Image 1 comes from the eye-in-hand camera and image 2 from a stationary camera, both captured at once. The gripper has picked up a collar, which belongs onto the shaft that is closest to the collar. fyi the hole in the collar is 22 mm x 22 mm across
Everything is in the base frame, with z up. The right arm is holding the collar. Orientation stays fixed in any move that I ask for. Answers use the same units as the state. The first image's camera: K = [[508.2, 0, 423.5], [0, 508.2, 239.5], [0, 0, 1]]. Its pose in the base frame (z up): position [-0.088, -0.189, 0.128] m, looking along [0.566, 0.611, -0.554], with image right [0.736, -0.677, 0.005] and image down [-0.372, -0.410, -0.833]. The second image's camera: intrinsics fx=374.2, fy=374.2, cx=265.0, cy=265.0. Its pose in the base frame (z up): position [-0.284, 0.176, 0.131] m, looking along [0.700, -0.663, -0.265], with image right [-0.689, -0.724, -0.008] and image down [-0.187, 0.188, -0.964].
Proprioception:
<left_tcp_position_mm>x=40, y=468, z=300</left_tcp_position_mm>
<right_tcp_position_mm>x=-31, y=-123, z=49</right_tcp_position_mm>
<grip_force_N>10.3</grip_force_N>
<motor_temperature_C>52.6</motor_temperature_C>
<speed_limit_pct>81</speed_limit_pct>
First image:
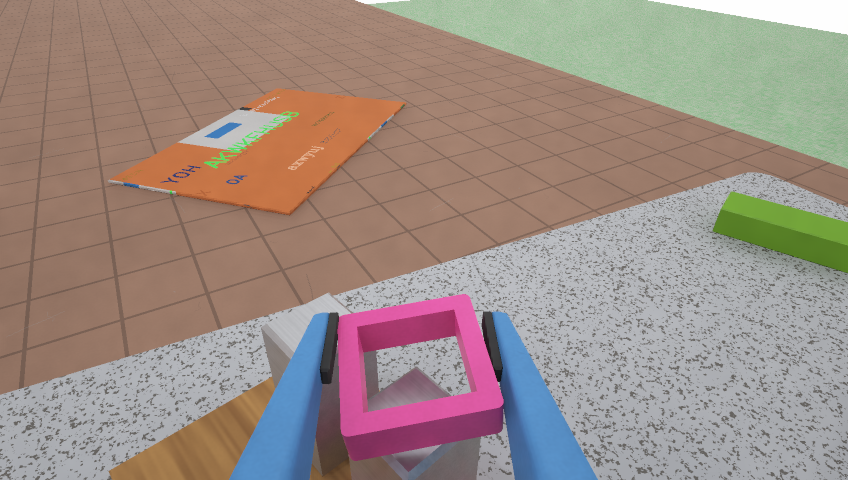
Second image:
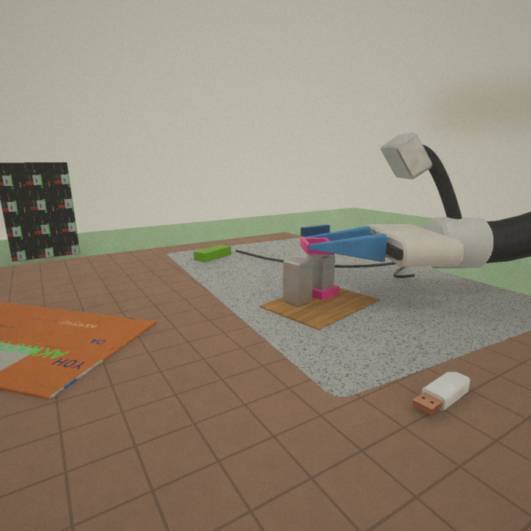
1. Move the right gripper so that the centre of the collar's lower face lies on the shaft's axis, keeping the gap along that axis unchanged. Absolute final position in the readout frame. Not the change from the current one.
x=-35, y=-126, z=49

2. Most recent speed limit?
81%
